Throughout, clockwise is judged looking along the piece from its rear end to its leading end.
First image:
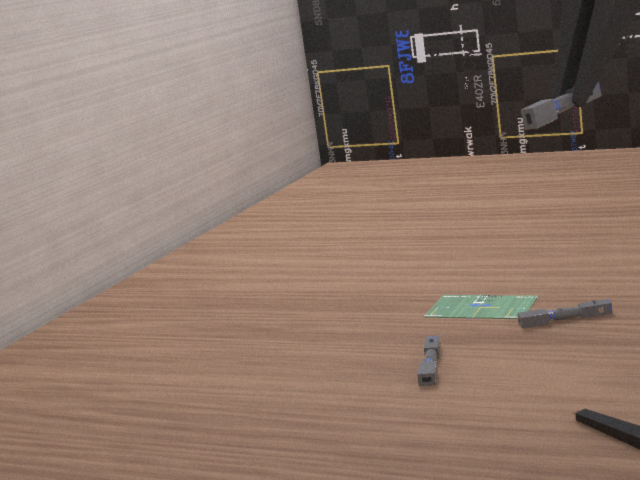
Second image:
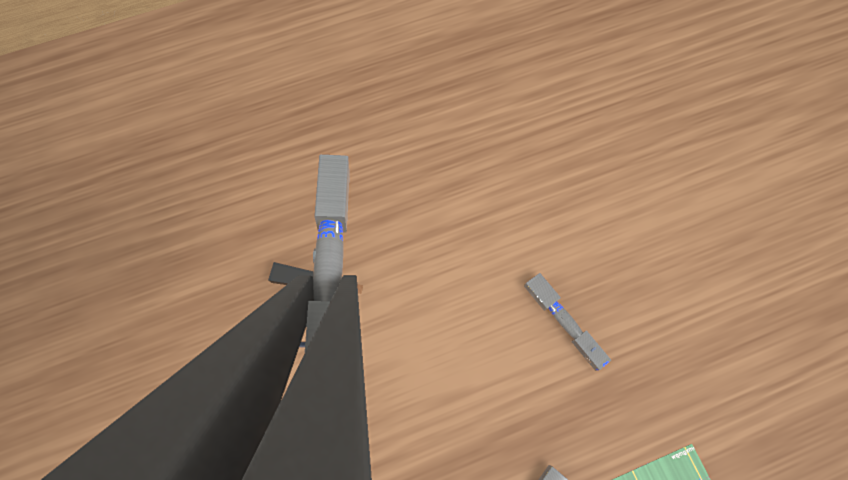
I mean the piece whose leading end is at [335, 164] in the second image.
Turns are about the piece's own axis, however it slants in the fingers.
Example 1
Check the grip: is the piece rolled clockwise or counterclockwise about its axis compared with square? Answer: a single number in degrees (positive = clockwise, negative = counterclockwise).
+6.2

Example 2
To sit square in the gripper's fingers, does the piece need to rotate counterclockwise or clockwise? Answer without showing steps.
Counterclockwise
